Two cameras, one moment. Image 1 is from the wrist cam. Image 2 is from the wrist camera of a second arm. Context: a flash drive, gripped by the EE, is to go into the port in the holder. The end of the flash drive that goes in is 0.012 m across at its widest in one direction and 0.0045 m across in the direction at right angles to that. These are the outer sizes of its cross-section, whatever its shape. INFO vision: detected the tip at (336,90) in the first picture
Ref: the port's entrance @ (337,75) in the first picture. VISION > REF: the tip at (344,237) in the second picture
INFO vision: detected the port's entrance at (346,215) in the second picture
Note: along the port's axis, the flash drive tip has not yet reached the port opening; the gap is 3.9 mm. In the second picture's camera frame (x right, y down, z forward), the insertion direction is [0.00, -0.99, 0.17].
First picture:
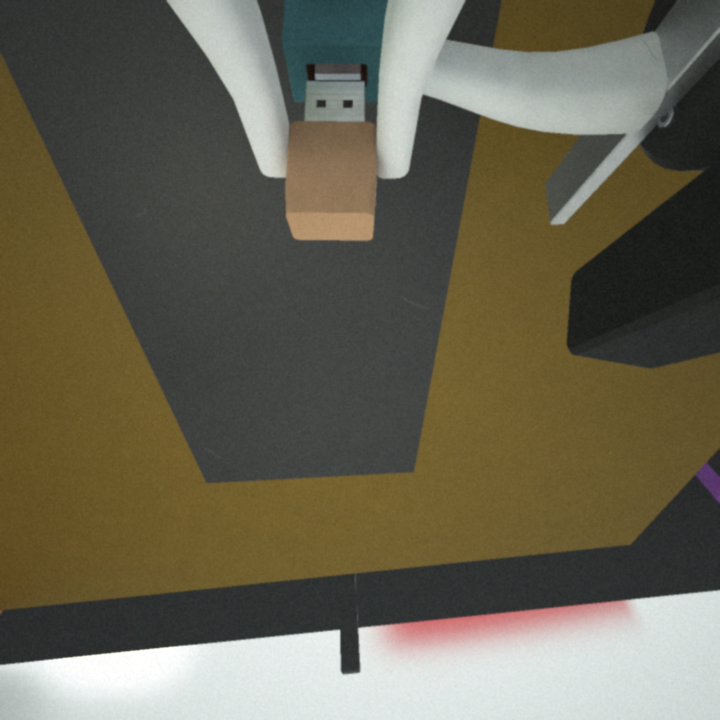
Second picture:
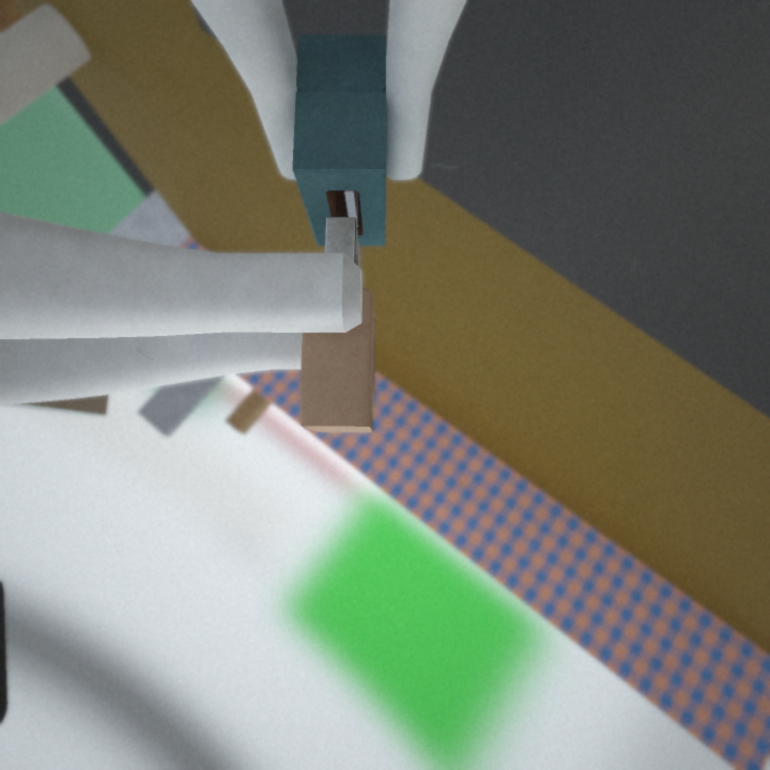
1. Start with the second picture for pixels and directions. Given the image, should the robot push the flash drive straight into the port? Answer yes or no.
Yes. It's lined up and straight, so slide it straight in.
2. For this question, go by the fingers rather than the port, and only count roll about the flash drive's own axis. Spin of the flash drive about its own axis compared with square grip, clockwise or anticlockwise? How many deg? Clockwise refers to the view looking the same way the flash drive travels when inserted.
0 deg
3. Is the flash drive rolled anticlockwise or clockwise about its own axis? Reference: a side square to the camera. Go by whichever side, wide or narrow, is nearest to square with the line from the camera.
Anticlockwise
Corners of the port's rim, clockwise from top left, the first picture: (305,63), (367,64), (367,87), (309,86)
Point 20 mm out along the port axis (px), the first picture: (334,158)
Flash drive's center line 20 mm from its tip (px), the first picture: (333,175)
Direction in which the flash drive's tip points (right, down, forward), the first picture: [0.02, -0.98, 0.21]
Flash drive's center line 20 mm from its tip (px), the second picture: (342,356)
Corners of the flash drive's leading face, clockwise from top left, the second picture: (325,215), (355,216), (360,255), (335,255)
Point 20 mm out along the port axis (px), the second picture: (344,331)
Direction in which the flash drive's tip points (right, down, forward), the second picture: [0.00, -0.99, 0.17]
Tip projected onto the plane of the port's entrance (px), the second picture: (345,215)
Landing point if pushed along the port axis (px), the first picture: (336,75)
